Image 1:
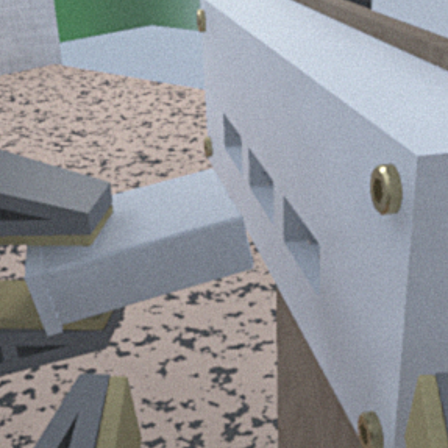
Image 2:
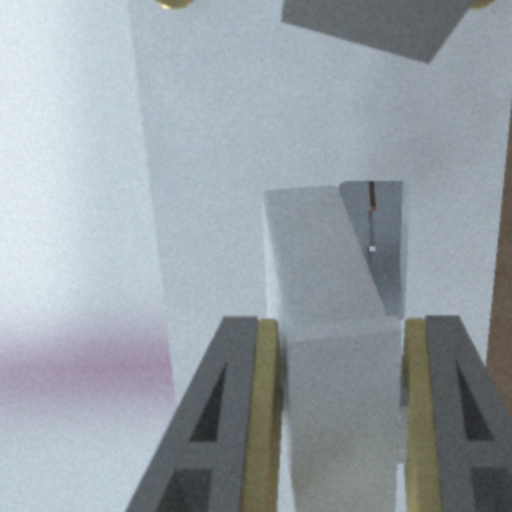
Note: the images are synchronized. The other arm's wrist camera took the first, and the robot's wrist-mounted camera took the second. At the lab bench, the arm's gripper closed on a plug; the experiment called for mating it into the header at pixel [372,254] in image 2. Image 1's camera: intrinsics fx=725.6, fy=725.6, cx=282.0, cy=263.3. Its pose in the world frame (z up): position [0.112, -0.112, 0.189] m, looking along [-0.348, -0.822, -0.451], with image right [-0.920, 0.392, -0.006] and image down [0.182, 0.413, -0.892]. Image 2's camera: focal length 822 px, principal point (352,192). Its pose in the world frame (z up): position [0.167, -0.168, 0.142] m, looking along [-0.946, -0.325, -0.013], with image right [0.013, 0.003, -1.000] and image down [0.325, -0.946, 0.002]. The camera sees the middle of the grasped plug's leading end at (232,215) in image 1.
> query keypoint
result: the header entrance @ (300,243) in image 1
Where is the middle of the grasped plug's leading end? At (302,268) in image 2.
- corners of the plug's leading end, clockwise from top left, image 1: (212,166), (243,216), (255,270), (224,214)
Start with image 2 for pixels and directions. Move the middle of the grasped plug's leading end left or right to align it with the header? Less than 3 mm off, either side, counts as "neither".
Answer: right
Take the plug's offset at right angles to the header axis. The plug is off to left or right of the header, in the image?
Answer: Left
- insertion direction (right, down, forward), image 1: [0.97, -0.12, 0.23]
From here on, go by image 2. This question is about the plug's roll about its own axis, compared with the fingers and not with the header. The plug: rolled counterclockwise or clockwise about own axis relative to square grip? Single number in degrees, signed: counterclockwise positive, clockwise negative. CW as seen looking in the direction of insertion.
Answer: 0
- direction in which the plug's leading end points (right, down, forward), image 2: [-0.18, -0.43, 0.88]
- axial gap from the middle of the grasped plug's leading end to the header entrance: 12.1 mm
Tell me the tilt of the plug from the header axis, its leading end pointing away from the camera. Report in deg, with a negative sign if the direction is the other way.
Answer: +1
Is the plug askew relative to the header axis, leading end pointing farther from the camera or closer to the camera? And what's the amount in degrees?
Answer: farther, 1 deg
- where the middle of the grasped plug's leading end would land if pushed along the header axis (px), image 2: (306,217)
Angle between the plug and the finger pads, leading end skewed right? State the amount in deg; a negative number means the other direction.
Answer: -10
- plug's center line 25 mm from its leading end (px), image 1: (65,261)
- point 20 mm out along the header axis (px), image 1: (178,257)
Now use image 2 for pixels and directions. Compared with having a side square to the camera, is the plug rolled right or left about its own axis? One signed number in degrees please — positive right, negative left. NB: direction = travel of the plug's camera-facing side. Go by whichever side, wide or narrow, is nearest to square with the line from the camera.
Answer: +10
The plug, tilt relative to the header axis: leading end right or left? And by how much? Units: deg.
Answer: left, 10 deg
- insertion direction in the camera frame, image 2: [-0.01, -0.46, 0.89]
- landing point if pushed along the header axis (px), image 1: (310,206)
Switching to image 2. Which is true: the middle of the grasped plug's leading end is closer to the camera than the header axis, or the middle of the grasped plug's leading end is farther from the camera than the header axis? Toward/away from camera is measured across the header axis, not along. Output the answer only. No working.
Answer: closer
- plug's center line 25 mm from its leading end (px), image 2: (338,414)
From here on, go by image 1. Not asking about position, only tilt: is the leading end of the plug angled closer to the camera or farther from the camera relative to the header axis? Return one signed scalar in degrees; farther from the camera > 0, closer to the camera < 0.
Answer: -3
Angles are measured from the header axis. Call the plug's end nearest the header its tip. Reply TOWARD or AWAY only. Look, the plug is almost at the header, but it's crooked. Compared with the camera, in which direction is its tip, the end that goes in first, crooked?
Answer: TOWARD
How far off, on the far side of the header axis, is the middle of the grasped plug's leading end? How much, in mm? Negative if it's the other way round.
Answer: -8.7
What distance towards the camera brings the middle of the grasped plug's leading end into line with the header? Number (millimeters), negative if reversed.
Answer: -8.7
